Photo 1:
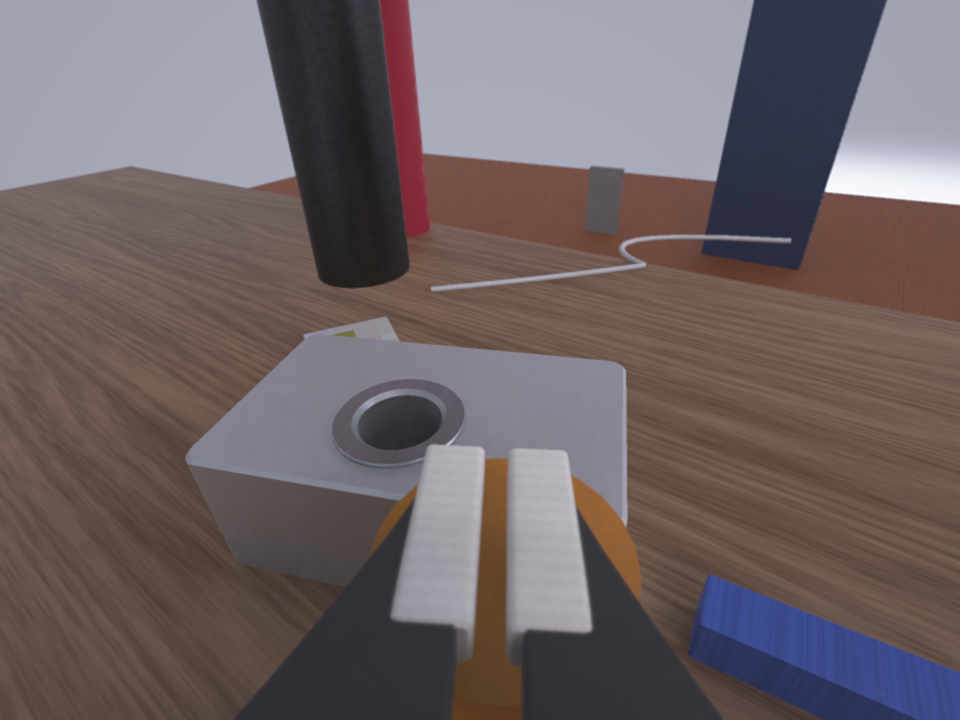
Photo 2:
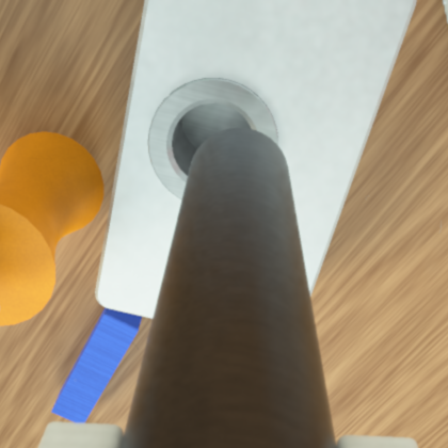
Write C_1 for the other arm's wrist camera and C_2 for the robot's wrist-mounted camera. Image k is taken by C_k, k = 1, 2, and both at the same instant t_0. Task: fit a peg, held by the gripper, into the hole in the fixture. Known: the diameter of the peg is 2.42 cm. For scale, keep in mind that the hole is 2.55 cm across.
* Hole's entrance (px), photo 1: (399, 416)
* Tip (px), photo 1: (364, 269)
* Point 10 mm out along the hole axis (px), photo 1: (394, 390)
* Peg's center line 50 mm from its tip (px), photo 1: (327, 49)
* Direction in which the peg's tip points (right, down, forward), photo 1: [0.03, 0.84, 0.53]
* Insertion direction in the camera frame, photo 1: [0.04, 0.84, 0.53]
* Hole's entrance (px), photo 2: (212, 146)
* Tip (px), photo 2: (238, 177)
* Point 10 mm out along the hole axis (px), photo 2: (211, 156)
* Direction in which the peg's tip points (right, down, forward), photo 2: [0.06, -0.50, 0.87]
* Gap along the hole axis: 44.1 mm
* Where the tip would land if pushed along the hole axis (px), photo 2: (240, 131)
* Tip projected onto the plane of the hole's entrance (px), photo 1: (388, 400)
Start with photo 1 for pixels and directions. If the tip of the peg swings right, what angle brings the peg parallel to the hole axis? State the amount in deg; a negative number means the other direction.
0.7
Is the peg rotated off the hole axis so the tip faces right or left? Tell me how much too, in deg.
Left, 0.7°
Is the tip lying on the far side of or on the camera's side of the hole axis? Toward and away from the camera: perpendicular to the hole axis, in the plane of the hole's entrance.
Far side
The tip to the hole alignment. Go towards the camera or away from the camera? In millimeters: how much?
Towards, 9.3 mm
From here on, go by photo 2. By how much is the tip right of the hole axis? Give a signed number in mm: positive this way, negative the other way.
8.4
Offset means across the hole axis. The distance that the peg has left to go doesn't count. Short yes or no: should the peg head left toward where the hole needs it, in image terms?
Yes
